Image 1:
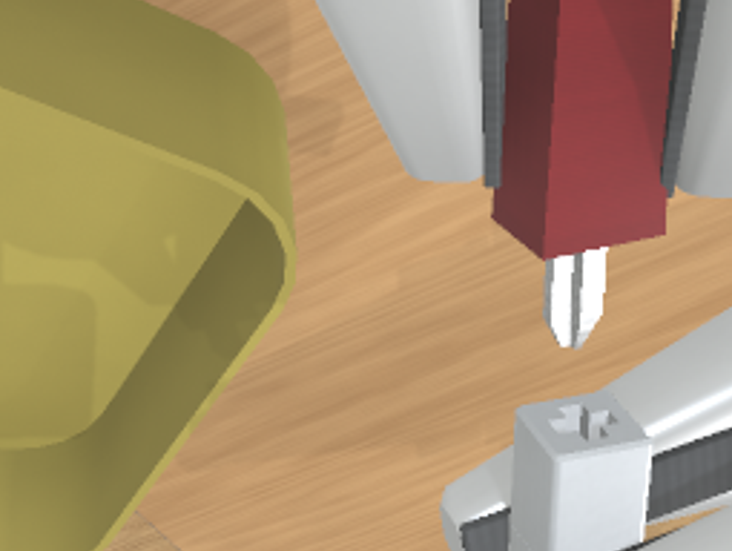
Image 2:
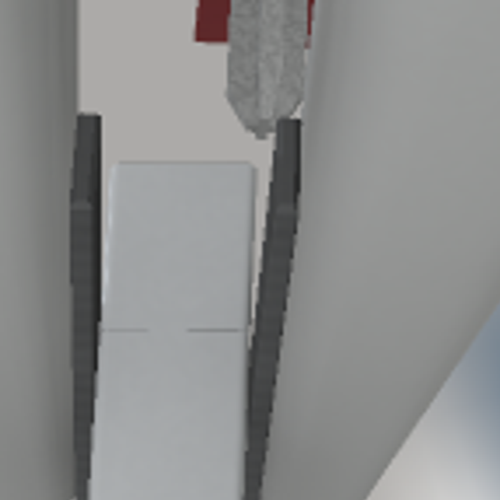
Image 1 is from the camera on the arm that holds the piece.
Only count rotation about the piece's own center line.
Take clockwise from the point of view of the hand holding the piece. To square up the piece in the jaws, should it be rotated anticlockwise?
No

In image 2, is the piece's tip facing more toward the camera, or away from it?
Toward

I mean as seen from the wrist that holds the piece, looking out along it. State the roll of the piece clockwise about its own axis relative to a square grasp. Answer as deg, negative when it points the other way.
-31

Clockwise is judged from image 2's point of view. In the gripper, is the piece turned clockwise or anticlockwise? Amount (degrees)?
Clockwise, 31°
